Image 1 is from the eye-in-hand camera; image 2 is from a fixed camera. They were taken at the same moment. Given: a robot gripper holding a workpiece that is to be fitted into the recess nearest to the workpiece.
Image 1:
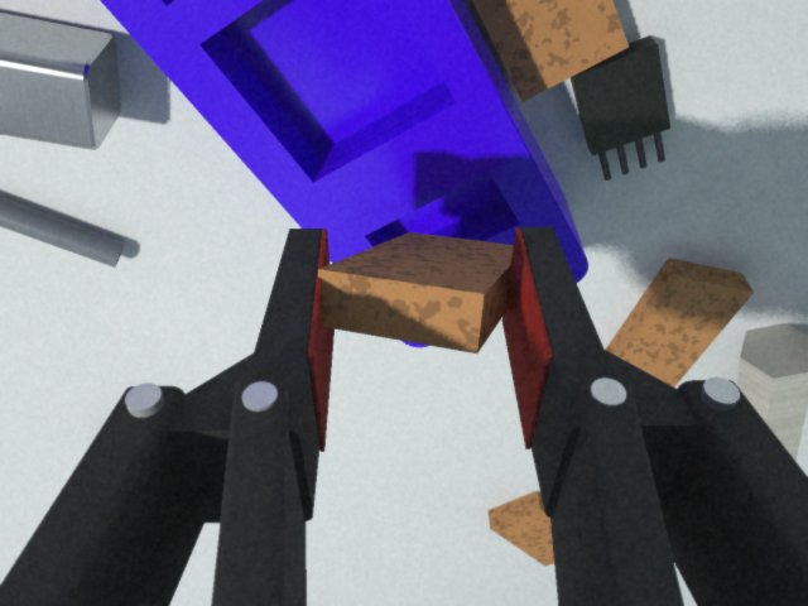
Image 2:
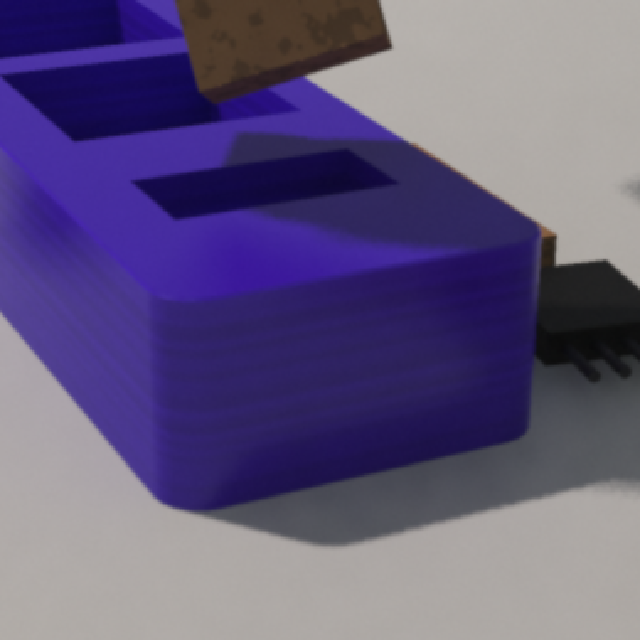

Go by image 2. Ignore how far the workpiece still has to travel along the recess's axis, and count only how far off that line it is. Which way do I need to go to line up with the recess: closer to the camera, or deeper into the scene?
Closer to the camera.

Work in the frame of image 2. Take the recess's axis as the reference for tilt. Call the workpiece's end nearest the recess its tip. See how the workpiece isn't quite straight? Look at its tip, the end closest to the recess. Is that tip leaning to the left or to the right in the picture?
Right

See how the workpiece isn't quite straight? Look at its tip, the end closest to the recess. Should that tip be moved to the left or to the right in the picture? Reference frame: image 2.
Left

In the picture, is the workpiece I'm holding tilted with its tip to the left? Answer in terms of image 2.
No

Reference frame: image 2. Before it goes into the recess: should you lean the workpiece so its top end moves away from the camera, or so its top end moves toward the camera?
toward

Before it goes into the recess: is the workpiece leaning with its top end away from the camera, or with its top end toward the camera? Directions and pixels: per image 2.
away

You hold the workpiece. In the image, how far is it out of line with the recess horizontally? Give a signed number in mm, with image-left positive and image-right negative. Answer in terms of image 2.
-5 mm

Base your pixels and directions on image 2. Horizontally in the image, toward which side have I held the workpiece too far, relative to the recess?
The right.
